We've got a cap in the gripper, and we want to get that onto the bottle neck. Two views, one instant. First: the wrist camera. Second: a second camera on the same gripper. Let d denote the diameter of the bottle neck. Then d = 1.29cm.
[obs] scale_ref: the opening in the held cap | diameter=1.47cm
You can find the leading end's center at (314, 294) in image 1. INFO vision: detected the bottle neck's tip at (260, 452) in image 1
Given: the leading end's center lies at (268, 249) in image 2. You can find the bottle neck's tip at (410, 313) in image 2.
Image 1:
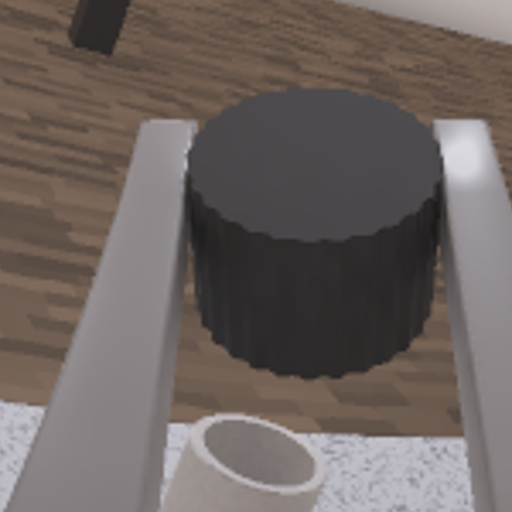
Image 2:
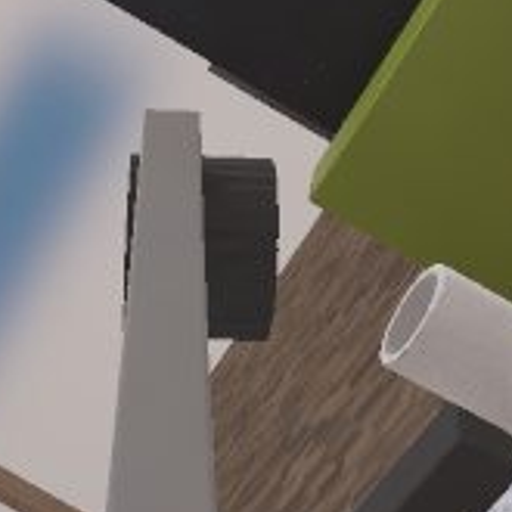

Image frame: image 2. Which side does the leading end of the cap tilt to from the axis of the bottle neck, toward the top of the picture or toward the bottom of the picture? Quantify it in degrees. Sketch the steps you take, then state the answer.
Leading end at (268, 249)
10 mm back along its center line: (175, 246)
If it were straight, that would be at (188, 203)
The difference has a component of 43.6 px toward the bottom of the picture
At about 9.29 px/mm, that's 43.6 / 9.29 = 4.7 mm
Its rear end leans asin(4.7 / 10) = 28° that way, so its leading end points toward the top of the picture
Answer: 28 degrees up
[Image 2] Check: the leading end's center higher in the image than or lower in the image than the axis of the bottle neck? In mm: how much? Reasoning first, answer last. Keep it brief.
Leading end at (268, 249), bottle neck at (410, 313)
Gap along the axis ≈ 17.3 mm
Pushed straight on, it lands at (403, 325)
Its miss has a component of 13.9 px toward the bottom of the picture
Scale that way ≈ 9.1 px/mm
Offset = 13.9 / 9.1 = 1.5 mm
Answer: 1.5 mm lower
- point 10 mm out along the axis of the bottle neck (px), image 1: (297, 363)
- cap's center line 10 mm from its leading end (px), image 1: (314, 207)
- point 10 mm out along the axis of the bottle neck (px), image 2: (333, 270)
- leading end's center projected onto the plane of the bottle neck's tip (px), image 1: (248, 454)
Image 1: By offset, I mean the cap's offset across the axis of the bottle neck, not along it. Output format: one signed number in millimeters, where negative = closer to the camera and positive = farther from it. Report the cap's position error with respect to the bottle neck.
-1.3
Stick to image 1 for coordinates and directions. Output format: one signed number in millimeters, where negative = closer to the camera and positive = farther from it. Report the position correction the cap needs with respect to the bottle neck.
1.3
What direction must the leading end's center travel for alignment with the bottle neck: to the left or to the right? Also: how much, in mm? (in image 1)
0.9 mm right
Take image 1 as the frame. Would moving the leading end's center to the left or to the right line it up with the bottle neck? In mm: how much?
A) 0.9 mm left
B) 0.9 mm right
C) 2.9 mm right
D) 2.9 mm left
B
